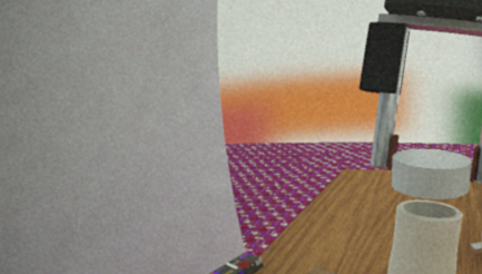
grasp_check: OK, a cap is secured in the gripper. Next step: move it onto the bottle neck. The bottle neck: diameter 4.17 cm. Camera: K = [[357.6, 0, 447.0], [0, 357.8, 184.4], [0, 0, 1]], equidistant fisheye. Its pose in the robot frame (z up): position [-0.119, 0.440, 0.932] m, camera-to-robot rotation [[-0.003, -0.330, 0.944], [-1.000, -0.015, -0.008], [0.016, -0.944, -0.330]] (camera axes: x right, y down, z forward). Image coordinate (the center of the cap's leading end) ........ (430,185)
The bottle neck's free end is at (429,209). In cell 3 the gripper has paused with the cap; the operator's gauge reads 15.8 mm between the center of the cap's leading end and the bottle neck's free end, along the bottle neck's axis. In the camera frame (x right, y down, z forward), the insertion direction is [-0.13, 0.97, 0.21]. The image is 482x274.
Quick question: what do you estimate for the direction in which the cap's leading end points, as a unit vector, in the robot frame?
[-0.02, 0.07, -1.00]
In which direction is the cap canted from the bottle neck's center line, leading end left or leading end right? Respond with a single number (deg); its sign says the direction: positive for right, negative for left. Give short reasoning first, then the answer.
Leading end at (430,185)
10 mm back along its center line: (431,169)
If it were straight, that would be at (432,169)
The difference has a component of 0.8 px left
At about 1.65 px/mm, that's 0.8 / 1.65 = 0.5 mm
Its rear end leans asin(0.5 / 10) = 3° that way, so its leading end points right
Final answer: 3
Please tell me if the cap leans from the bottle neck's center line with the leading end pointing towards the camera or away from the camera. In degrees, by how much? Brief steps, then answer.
If it were straight, the cap would be seen about 77° from end-on
It's seen about 72° from end-on
Its rear end leans 77 - 72 = 5° towards the camera, so its leading end points away from the camera
Final answer: 5° away
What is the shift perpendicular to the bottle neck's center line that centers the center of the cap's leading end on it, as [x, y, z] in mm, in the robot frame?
[2.5, -1.5, -0.5]
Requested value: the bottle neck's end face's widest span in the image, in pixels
63
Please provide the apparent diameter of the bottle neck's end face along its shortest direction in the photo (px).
18
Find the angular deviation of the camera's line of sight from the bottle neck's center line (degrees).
74
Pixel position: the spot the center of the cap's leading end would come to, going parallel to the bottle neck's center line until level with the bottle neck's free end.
(427,210)
